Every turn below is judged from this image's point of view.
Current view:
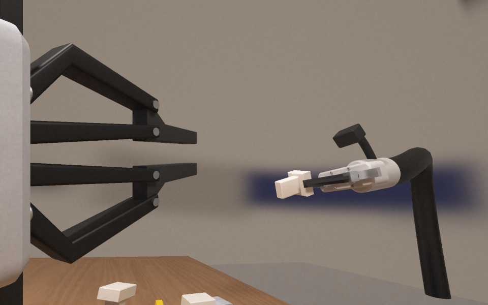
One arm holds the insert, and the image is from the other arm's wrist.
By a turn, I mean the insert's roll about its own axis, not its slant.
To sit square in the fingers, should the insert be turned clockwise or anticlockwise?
anticlockwise
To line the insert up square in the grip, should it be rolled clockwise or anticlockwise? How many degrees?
anticlockwise, 14°
